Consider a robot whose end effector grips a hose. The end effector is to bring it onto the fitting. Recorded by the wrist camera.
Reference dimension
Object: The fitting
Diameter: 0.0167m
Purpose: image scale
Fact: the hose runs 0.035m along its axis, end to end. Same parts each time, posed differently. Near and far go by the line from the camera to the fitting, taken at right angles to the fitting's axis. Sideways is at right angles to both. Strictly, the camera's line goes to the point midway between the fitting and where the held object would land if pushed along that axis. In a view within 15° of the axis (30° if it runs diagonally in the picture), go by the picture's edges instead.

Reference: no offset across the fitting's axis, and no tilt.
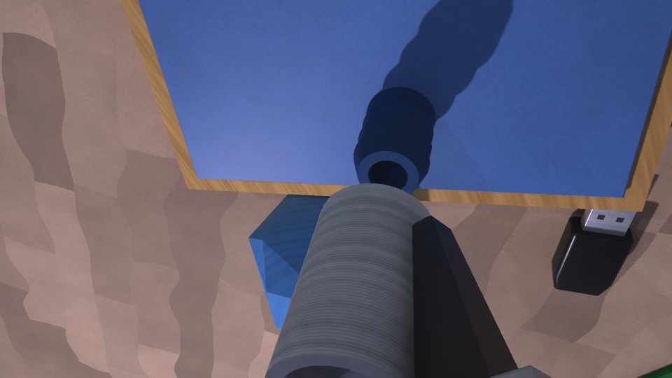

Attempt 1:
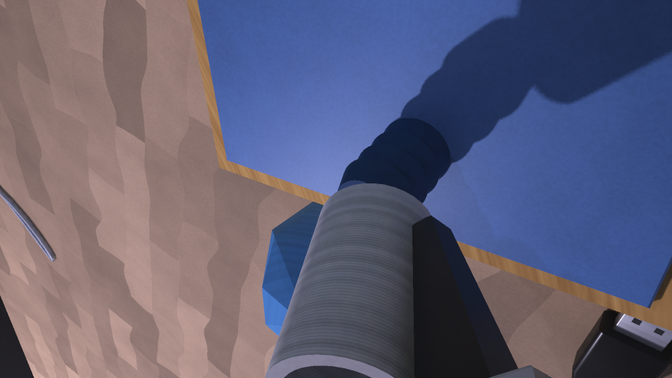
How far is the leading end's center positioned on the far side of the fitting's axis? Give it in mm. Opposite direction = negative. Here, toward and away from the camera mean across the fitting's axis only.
-2.3
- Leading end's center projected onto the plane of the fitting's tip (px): (386, 216)

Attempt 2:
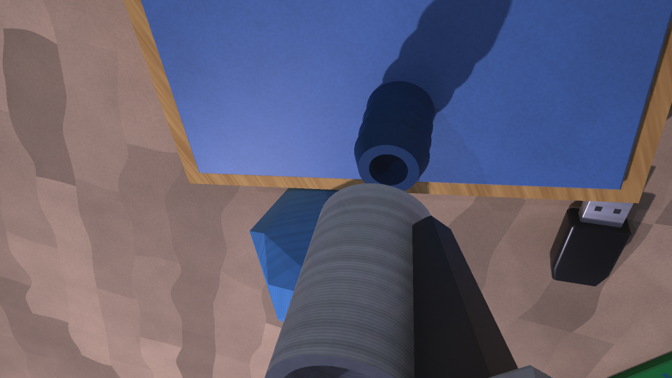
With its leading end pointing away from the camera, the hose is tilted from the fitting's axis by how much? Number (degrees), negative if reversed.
1
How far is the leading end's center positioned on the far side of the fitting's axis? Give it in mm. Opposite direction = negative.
-0.2
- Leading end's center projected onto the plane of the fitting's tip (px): (388, 169)

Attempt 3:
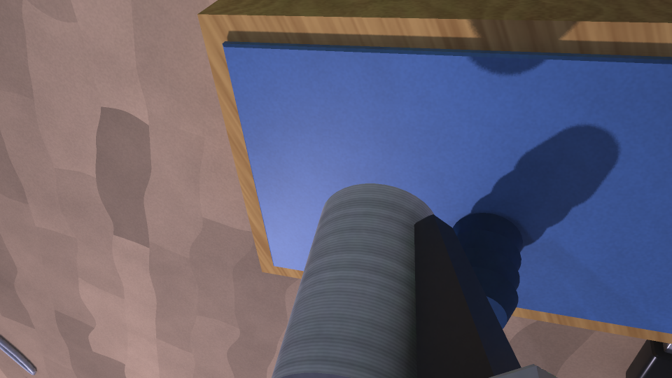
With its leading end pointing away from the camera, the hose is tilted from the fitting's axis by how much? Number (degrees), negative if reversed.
-7
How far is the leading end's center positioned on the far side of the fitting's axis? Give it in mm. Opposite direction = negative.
-20.7
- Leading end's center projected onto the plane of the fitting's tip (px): (383, 213)

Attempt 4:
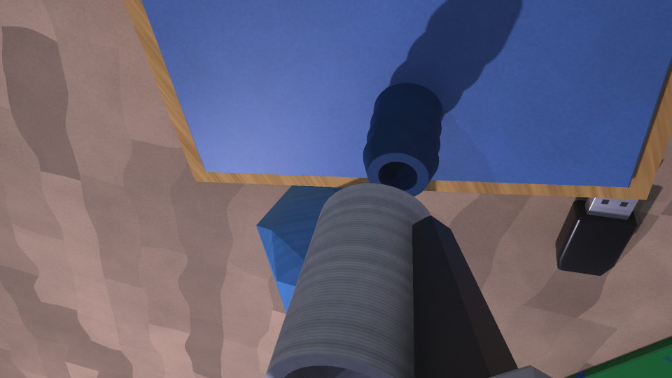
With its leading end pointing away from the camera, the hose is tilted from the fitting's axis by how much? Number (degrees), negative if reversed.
4
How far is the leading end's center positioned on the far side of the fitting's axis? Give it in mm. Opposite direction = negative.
-1.8
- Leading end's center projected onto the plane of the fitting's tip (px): (387, 168)

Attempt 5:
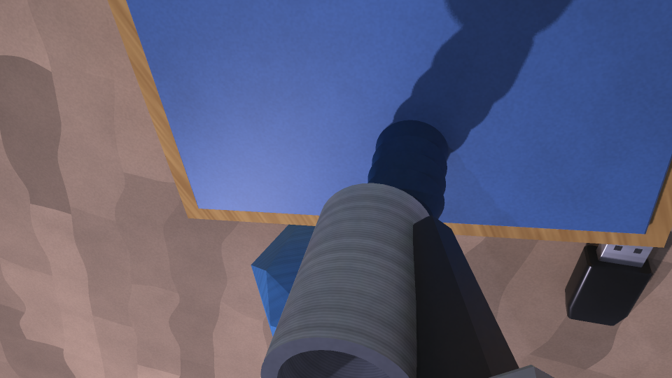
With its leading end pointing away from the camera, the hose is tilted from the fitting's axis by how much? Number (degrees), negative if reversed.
5
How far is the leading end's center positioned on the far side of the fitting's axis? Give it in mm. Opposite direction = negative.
-1.6
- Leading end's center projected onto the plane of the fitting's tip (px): (380, 208)

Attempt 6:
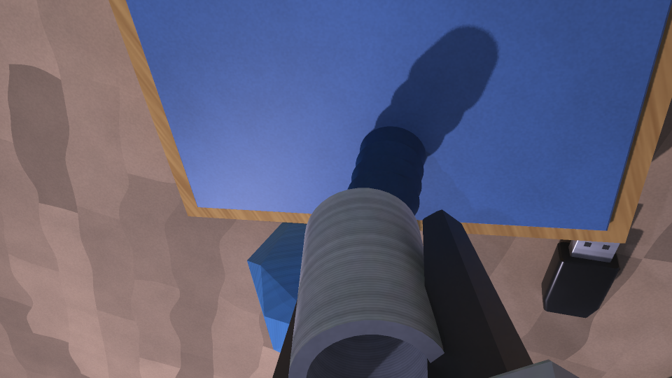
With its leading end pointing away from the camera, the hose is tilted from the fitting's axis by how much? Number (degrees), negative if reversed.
13
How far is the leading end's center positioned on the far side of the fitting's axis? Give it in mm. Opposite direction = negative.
-7.0
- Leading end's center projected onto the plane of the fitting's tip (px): (373, 189)

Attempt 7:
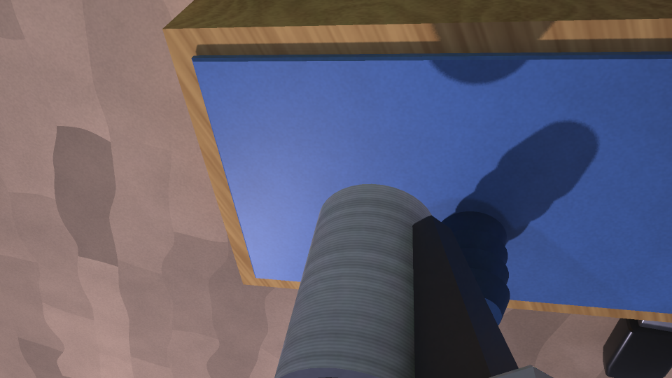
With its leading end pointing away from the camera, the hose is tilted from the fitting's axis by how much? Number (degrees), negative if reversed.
-3
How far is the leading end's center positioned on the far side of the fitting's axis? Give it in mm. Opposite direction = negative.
-23.1
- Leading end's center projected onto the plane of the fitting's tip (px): (377, 223)
